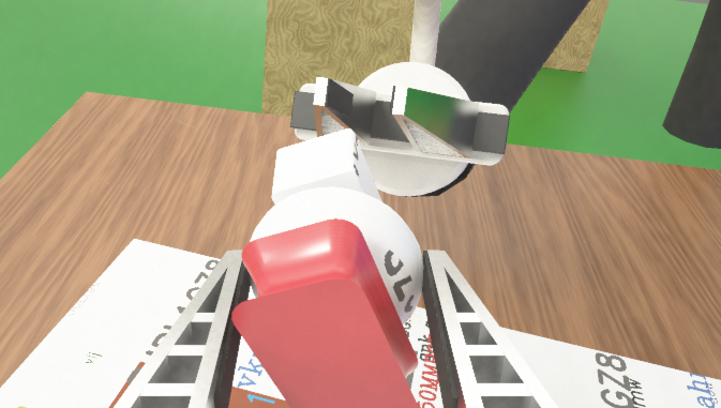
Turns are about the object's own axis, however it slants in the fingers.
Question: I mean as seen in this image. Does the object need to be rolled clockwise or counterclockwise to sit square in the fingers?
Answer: clockwise
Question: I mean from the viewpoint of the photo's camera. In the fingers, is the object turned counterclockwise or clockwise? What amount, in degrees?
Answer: 20° counterclockwise
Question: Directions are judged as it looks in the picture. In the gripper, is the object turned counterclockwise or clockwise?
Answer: counterclockwise
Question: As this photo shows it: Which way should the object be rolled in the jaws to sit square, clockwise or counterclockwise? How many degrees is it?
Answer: 20° clockwise
